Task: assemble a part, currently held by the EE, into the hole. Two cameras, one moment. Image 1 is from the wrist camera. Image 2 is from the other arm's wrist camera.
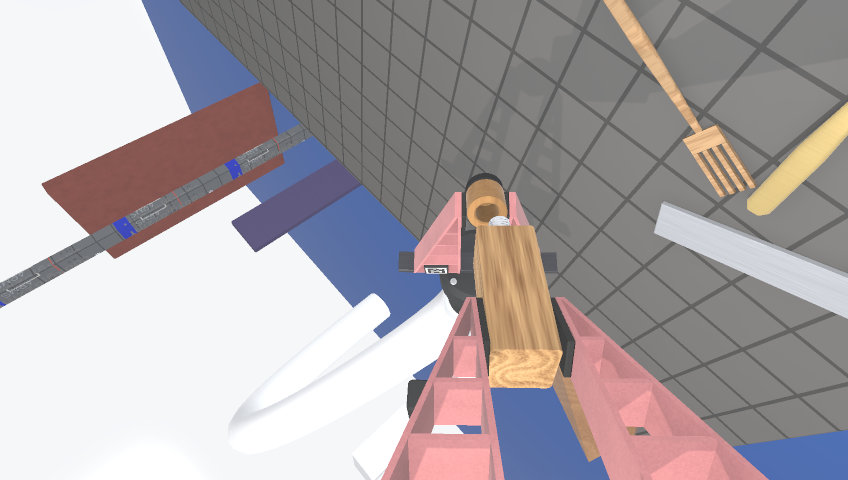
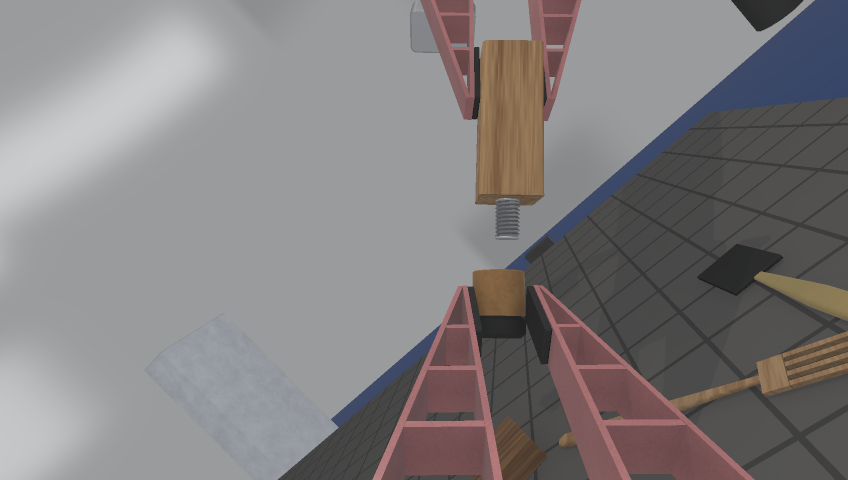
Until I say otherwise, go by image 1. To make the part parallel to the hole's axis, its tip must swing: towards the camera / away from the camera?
Away

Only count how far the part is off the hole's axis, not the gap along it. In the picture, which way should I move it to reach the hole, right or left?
left

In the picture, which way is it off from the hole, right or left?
right

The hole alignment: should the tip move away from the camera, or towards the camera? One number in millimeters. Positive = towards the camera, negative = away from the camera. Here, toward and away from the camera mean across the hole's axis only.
-2.7
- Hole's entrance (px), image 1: (487, 213)
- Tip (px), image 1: (498, 223)
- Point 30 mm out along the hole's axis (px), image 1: (492, 252)
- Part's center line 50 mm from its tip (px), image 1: (512, 308)
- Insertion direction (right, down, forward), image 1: [0.04, -0.60, 0.80]
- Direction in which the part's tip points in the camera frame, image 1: [0.02, -0.66, 0.75]
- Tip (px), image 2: (507, 239)
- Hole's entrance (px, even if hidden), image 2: (498, 271)
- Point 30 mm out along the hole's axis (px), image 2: (497, 196)
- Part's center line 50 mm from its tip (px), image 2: (508, 116)
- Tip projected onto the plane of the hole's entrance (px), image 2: (507, 272)
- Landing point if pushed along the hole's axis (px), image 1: (496, 207)
